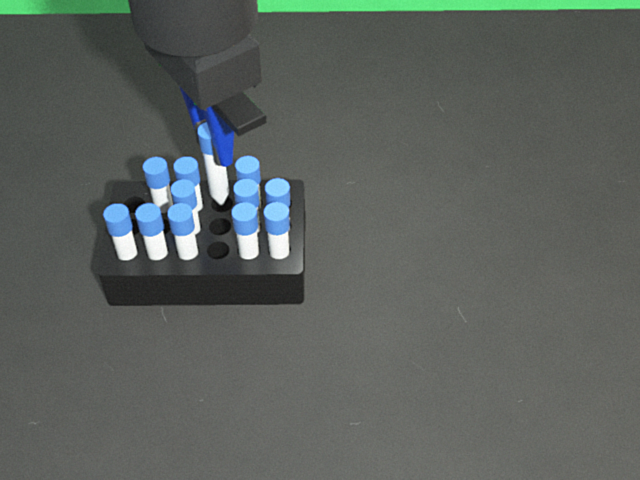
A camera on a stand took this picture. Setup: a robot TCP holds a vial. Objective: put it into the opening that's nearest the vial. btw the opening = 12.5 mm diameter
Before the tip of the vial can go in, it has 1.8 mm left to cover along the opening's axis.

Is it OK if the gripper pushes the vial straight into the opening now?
Yes. It's lined up and straight, so guide it straight in.
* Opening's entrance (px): [222, 203]
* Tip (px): [221, 202]
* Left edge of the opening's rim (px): [211, 205]
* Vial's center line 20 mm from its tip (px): [217, 178]
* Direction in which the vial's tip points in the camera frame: [0.02, 0.62, 0.78]
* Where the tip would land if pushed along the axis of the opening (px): [221, 204]
